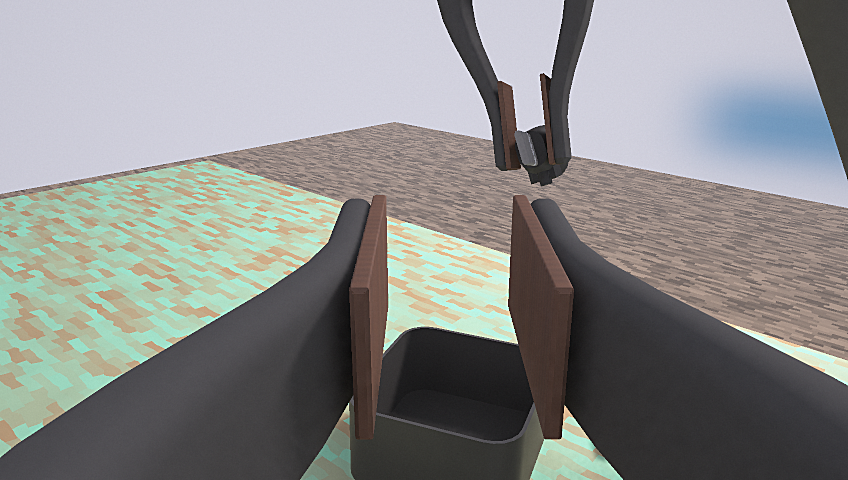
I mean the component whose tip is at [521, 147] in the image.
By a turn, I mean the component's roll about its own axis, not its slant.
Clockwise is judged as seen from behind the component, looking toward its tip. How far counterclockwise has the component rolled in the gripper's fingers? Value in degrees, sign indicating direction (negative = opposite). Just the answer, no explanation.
-10.6

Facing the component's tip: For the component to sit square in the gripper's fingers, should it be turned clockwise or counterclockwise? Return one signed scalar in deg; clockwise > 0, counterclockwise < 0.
10.6

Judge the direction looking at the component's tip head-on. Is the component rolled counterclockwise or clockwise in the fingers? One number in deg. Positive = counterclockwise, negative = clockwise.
10.6

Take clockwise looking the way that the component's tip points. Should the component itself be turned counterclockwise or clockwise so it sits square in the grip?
Counterclockwise
